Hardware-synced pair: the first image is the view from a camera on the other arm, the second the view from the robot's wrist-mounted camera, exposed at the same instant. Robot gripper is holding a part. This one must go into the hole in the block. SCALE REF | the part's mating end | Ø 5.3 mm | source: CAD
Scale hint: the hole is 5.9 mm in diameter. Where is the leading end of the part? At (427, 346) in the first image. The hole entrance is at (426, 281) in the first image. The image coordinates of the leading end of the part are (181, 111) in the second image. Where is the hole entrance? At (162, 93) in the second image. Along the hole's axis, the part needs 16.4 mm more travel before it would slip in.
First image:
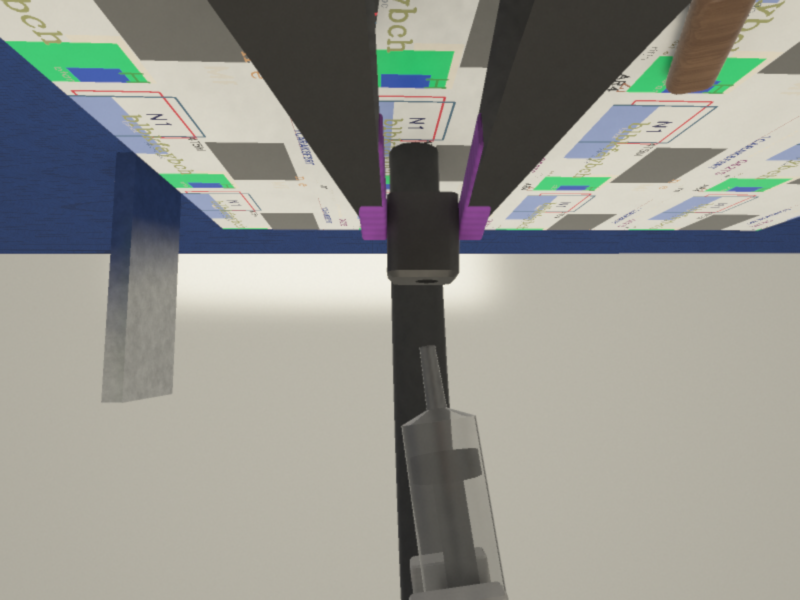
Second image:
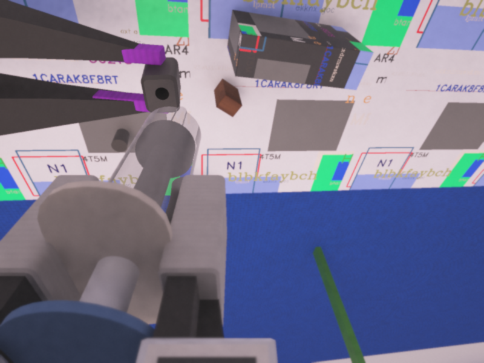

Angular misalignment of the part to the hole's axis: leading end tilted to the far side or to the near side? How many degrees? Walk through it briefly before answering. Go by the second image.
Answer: Leading end at (181, 111)
50 mm back along its center line: (151, 187)
If it were straight, that would be at (178, 206)
The difference has a component of 14.3 px to the near side
At about 2.59 px/mm, that's 14.3 / 2.59 = 5.5 mm
Its rear end leans asin(5.5 / 50) = 6° that way, so its leading end points to the far side
Final answer: far side, 6 degrees
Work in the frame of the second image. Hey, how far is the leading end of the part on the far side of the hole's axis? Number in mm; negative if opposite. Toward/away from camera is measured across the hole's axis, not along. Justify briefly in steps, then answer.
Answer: The second image: leading end at (181, 111), hole at (162, 93)
The first image: leading end at (427, 346), hole at (426, 281)
Let g be the gap along the axis, d the offset away from the second image's camera, and s the offset to the right in the second image
s ≈ 8.4 mm
In the second image it looks 5.1 mm out along the axis: 0.46 g + 0.88 d - 0.06 s = 5.1
In the first image it looks 17.6 mm out along the axis: 0.99 g - 0.04 d + 0.15 s = 17.6
Solving: g = 16.4 mm, d = -2.2 mm
Final answer: -2.2
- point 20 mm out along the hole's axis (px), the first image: (427, 360)
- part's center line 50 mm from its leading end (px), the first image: (458, 549)
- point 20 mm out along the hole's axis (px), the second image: (158, 118)
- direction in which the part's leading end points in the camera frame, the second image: [0.00, -0.58, 0.81]
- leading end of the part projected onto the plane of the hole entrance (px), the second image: (182, 92)
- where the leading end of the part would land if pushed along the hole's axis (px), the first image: (426, 286)
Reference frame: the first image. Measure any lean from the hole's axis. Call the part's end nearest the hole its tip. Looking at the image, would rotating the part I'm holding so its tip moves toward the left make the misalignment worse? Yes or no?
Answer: Yes
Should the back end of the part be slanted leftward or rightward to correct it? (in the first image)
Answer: It should be slanted leftward.
